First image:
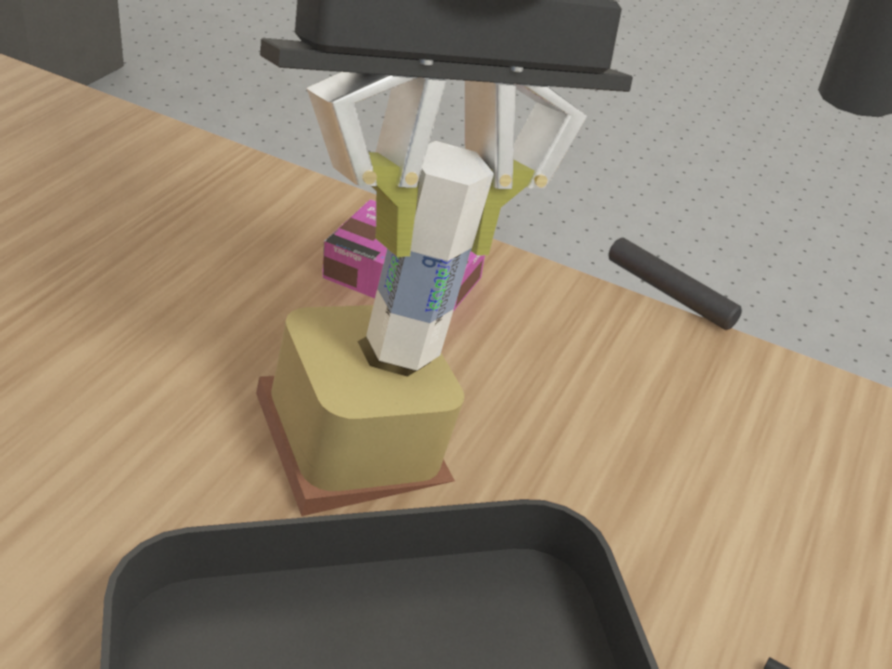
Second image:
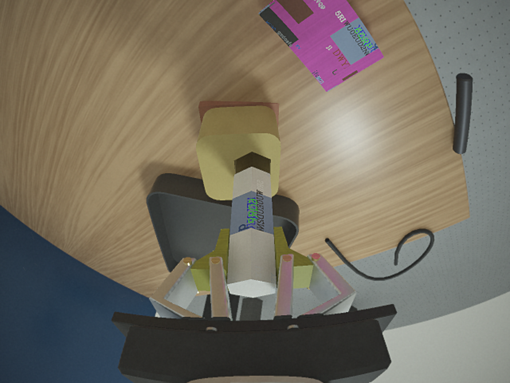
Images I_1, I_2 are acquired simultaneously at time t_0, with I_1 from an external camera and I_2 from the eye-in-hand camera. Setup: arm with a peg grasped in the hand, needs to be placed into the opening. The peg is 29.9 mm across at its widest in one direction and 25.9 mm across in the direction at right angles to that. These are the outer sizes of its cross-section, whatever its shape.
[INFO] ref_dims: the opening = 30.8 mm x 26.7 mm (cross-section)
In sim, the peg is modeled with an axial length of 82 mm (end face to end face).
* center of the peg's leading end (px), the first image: (403, 345)
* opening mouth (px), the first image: (394, 351)
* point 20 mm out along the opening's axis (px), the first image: (405, 312)
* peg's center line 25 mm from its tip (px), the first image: (416, 294)
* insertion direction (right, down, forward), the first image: [-0.25, 0.78, 0.57]
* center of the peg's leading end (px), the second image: (252, 181)
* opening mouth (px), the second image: (252, 167)
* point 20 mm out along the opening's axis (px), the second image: (253, 187)
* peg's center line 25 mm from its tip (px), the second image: (252, 208)
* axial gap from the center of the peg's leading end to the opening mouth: 8 mm
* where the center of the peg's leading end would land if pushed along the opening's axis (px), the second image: (252, 173)
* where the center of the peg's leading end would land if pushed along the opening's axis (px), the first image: (398, 361)

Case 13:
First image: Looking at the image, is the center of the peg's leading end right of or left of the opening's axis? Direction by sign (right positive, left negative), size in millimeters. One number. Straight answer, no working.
3

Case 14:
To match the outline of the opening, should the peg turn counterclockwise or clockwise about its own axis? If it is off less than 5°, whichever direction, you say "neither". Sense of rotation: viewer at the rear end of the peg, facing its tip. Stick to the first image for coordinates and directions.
neither

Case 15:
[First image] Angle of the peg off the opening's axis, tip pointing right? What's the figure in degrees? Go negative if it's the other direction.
1

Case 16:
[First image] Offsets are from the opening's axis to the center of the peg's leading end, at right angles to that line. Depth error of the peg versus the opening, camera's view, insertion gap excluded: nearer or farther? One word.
nearer

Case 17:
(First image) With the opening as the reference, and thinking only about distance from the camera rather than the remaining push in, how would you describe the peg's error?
Closer to the camera than the target

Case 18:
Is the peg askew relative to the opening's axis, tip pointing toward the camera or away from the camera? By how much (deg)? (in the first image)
1° away

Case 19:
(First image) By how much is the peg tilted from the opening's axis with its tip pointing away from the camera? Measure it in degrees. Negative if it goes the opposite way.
1
